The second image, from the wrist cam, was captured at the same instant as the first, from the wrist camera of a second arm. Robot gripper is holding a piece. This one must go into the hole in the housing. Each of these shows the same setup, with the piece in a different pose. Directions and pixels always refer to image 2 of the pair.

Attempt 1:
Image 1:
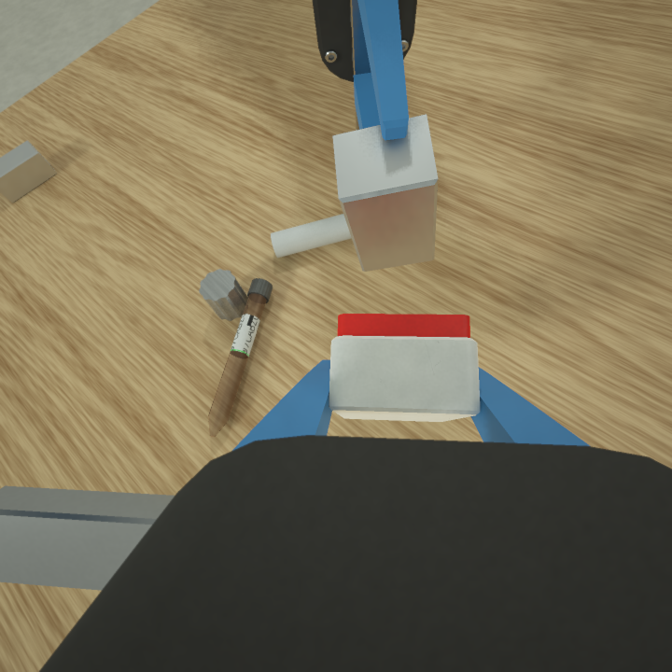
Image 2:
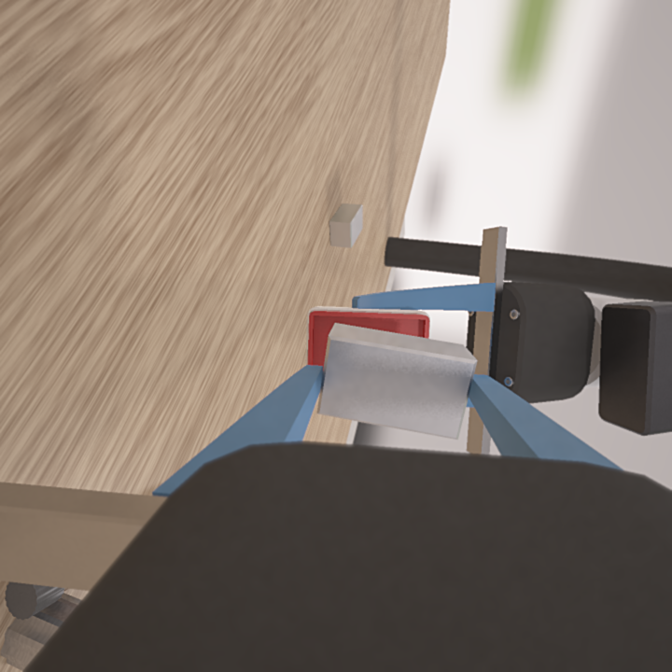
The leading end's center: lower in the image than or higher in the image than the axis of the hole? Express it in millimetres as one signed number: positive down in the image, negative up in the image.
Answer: +1.7
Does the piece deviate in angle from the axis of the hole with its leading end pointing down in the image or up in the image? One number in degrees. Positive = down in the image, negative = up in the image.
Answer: -7
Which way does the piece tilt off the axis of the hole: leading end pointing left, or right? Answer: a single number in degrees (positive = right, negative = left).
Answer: +4
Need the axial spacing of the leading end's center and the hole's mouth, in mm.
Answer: 30.7

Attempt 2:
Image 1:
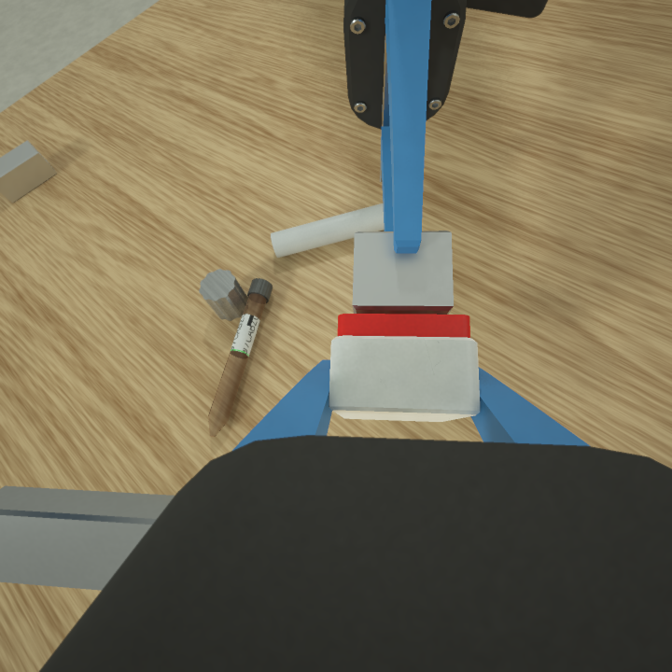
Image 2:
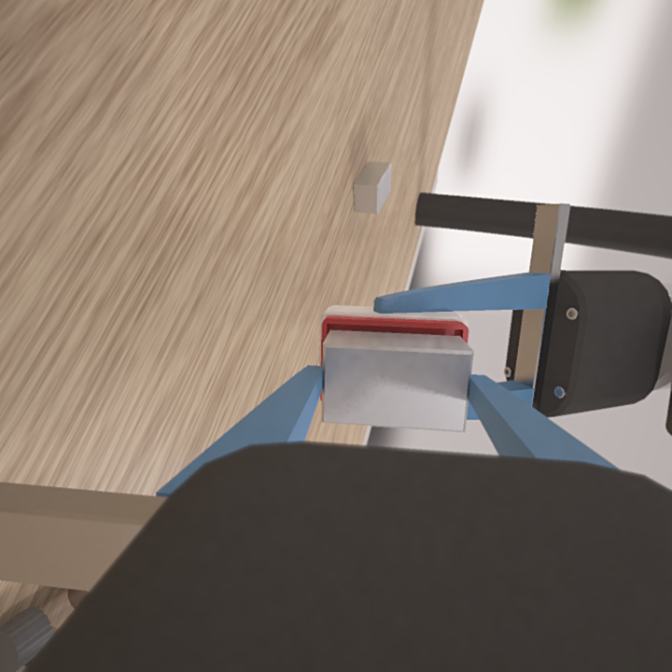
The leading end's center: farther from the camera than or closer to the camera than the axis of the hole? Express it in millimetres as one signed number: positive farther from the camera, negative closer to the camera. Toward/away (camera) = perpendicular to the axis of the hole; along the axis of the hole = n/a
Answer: 0.0
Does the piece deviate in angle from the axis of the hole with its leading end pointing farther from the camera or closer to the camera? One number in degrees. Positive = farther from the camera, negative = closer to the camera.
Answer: 0
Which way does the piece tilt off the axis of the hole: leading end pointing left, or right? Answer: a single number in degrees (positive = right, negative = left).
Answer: 0
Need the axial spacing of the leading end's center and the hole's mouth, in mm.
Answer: 2.3
